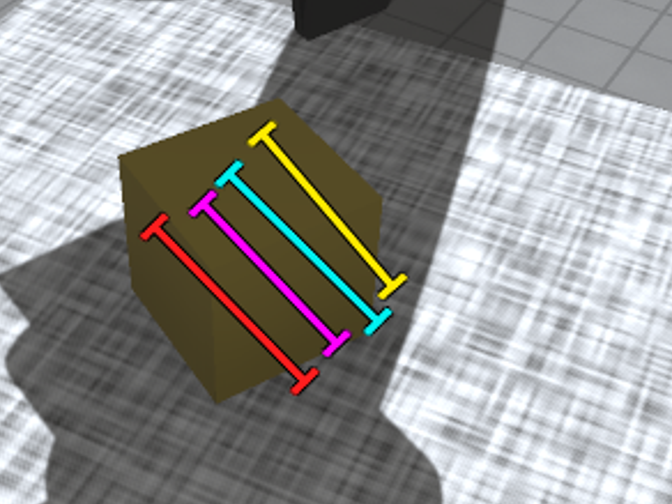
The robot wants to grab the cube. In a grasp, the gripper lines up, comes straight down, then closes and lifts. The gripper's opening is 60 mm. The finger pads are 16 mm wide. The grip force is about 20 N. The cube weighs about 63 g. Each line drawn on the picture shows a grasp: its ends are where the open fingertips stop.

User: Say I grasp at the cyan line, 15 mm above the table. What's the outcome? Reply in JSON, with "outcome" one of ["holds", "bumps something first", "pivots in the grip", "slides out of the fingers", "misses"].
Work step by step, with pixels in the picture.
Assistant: Open fingertips: (228, 173) and (378, 321)
Way in: clear.
The fingers overlap it by 26 mm from their tips.
Width at the pads: 41 mm
Once gripped, the pads press on it head-on.
Weight: about 63 g
Center of mass: (248, 246), 16 mm horizontally from the middle of where it's gripped
The pads can hold that.
Answer: {"outcome": "holds"}
